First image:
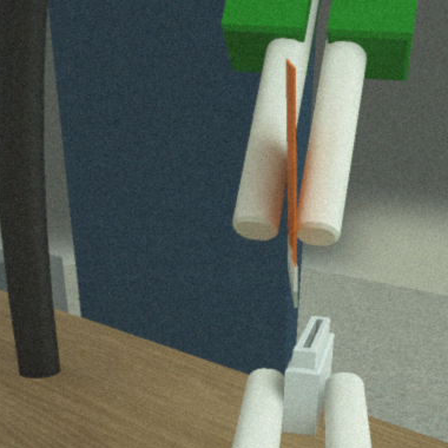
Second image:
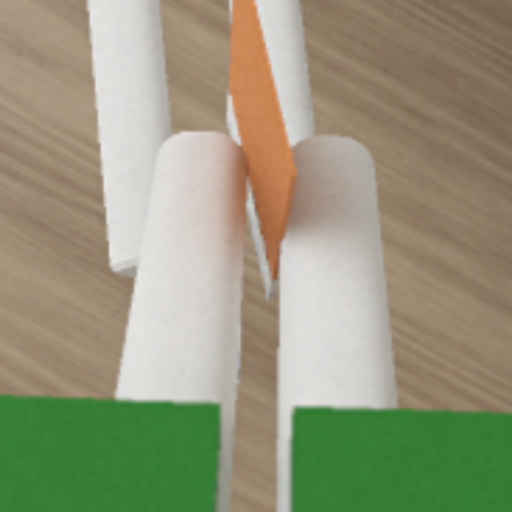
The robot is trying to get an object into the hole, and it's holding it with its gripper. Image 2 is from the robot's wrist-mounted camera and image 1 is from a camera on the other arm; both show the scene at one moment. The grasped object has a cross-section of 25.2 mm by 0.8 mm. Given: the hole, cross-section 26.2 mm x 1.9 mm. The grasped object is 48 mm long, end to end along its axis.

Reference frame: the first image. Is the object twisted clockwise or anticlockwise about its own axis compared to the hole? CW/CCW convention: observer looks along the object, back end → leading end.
Anticlockwise
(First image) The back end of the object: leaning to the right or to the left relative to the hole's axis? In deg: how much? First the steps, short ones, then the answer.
Leading end at (292, 286)
30 mm back along its center line: (291, 159)
If it were straight, that would be at (298, 157)
The difference has a component of 6.9 px to the left
At about 4.38 px/mm, that's 6.9 / 4.38 = 1.6 mm
Its back end leans asin(1.6 / 30) = 3° that way, so its leading end points to the right
Answer: 3° left
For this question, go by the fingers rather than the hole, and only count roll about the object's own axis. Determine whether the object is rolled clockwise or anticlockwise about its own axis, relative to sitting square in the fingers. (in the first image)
Anticlockwise
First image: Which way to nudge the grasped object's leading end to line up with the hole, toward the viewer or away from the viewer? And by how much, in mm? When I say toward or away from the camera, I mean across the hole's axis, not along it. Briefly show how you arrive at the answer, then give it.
Leading end at (292, 286), hole at (313, 331)
Gap along the axis ≈ 13.2 mm
Pushed straight in, it lands at (290, 335)
Its miss has a component of 5.4 px toward the viewer
Scale that way ≈ 1.18 px/mm
Offset = 5.4 / 1.18 = 4.6 mm
Answer: 4.6 mm away
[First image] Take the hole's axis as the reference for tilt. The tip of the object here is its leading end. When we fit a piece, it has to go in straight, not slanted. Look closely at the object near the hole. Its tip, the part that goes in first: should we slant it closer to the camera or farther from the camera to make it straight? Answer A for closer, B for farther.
A
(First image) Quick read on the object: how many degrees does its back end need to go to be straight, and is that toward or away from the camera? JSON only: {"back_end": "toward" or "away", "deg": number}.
{"back_end": "away", "deg": 9}
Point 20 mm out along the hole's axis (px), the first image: (318, 257)
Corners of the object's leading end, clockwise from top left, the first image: (287, 268), (290, 268), (297, 306), (294, 307)
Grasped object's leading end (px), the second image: (250, 208)
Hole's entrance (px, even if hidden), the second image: (209, 259)
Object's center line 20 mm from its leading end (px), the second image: (255, 155)
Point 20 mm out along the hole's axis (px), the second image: (204, 241)
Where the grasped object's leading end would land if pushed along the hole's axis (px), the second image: (250, 222)
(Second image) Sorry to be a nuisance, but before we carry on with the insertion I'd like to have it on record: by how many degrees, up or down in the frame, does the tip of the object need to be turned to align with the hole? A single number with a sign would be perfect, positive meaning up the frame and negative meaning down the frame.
+9°
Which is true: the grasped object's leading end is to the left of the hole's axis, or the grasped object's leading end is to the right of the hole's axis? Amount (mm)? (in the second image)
5.7 mm right
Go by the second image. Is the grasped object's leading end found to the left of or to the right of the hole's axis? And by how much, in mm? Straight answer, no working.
5.7 mm right
